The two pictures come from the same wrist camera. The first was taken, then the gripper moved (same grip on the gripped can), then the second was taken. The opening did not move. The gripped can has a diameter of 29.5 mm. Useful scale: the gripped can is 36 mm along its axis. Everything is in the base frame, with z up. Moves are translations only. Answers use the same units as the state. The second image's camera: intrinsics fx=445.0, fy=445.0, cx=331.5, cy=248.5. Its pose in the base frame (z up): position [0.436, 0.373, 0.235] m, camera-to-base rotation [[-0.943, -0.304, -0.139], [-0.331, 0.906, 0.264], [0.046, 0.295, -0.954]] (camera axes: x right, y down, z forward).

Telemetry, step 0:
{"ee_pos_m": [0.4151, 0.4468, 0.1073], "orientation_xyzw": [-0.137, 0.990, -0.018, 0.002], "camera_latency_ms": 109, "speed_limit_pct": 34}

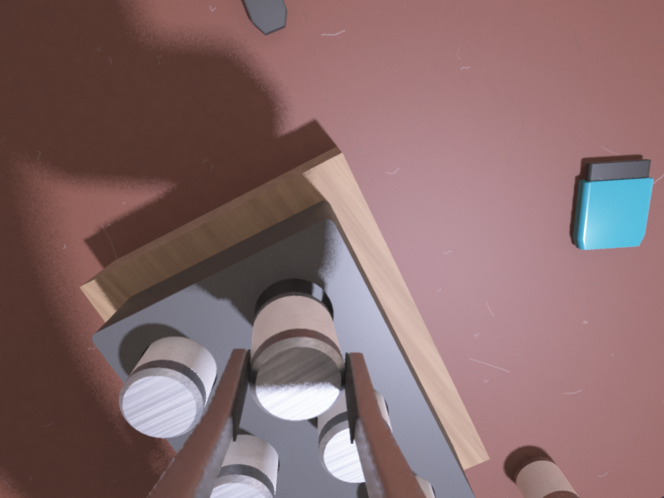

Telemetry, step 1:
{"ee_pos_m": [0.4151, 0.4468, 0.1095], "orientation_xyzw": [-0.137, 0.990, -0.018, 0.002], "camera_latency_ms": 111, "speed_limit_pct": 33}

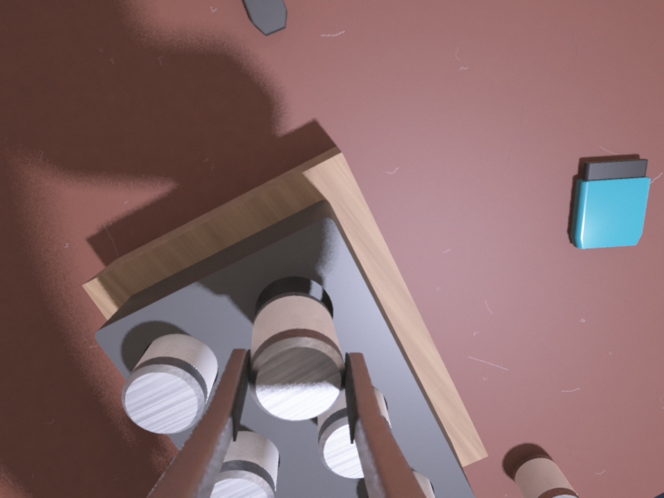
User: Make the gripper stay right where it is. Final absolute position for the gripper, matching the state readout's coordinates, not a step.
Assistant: [0.4151, 0.4468, 0.1095]

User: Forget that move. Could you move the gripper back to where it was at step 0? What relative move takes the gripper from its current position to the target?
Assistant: [0.0000, 0.0000, -0.0022]
